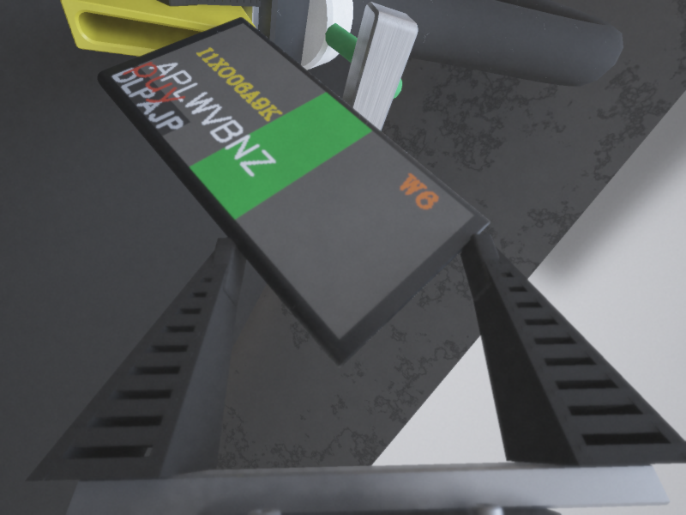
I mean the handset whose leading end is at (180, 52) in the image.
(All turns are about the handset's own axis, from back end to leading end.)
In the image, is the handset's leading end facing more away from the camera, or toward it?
away
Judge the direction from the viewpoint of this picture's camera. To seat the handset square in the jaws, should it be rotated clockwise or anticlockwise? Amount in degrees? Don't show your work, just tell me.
anticlockwise, 4.5°
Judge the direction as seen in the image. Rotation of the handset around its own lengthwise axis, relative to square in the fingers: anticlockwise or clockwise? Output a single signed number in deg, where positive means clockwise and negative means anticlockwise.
4.5
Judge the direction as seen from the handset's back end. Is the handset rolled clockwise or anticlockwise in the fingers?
clockwise
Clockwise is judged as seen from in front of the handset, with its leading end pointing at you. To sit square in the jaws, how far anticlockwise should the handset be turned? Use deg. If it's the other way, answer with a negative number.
-4.5
